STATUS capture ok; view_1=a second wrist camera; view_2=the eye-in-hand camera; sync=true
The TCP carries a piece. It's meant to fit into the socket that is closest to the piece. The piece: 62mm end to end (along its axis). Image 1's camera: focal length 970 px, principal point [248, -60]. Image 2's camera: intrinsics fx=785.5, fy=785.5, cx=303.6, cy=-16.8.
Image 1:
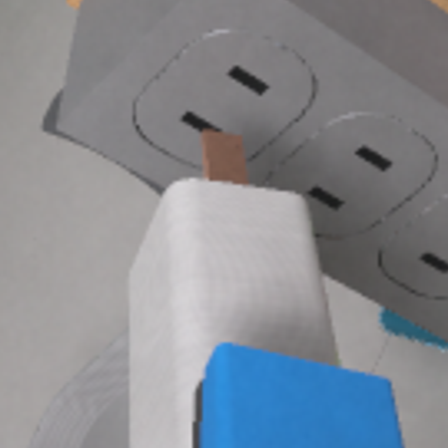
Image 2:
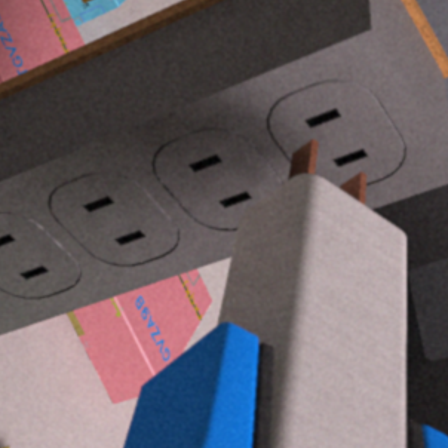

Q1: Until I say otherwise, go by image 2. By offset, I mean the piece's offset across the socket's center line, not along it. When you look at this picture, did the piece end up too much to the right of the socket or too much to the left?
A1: left
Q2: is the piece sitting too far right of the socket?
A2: no
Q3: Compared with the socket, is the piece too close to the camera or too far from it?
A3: Too close
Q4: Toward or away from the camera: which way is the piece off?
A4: Toward the camera
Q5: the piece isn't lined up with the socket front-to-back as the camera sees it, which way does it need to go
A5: back, away from the camera
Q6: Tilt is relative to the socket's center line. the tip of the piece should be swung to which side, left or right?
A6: left
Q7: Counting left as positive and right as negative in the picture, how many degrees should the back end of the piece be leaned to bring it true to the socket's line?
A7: -4.3°
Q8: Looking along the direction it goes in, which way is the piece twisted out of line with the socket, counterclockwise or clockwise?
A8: It's twisted 21.0° counterclockwise out of line.
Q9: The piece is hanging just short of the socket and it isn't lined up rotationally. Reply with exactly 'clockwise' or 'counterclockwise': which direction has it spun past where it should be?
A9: counterclockwise
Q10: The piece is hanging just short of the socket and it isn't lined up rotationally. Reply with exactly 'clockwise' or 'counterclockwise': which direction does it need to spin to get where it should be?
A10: clockwise
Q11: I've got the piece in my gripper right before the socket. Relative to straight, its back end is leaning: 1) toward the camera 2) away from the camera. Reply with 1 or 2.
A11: 2
